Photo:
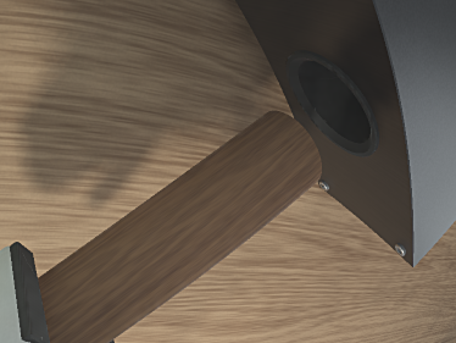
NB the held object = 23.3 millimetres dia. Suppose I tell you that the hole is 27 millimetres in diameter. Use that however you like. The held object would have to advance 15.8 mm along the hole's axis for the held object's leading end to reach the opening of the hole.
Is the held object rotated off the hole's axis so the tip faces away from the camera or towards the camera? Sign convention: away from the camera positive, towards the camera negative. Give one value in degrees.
14

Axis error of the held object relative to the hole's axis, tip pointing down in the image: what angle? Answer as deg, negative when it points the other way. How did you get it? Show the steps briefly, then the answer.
Tip at x=290, y=148
50 mm back along its center line: x=155, y=251
If it were straight, that would be at x=159, y=261
The difference has a component of 9.8 px up in the image
At about 3.8 px/mm, that's 9.8 / 3.8 = 2.6 mm
Its tail end leans asin(2.6 / 50) = 3° that way, so its tip points down in the image
Answer: 3

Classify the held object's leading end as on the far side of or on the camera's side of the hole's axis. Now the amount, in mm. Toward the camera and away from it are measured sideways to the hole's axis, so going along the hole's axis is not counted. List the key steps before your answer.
Tip at x=290, y=148, hole at x=329, y=106
Gap along the axis ≈ 15.8 mm
Pushed straight in, it lands at x=325, y=115
Its miss has a component of 8.7 px away from the camera
Scale that way ≈ 1.48 px/mm
Offset = 8.7 / 1.48 = 5.9 mm
Answer: far side, 5.9 mm

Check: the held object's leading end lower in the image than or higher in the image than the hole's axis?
lower

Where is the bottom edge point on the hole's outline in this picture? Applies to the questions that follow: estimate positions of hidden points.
x=361, y=146
